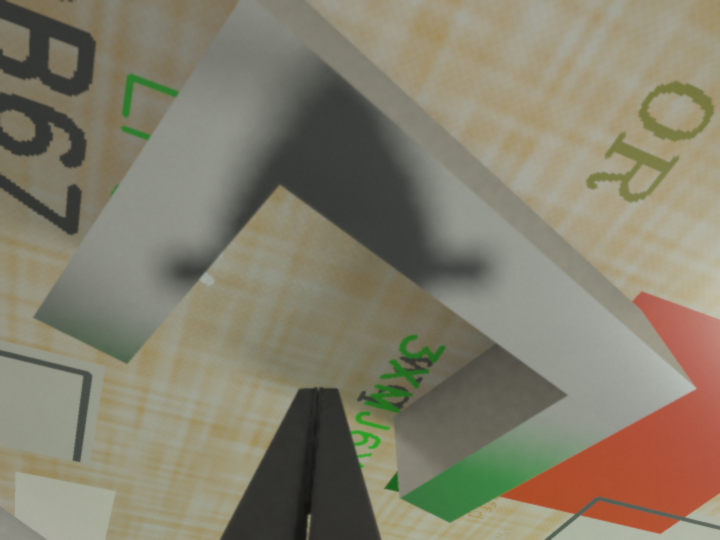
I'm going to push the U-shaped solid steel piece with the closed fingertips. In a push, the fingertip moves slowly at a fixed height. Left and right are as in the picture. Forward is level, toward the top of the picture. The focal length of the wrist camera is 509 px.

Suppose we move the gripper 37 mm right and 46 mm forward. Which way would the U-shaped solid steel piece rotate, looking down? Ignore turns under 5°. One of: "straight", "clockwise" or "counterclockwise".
straight

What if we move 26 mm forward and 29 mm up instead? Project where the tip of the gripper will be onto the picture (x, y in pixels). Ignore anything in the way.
[301, 426]

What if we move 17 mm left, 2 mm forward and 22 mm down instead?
[261, 325]

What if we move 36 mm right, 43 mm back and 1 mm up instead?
[453, 498]
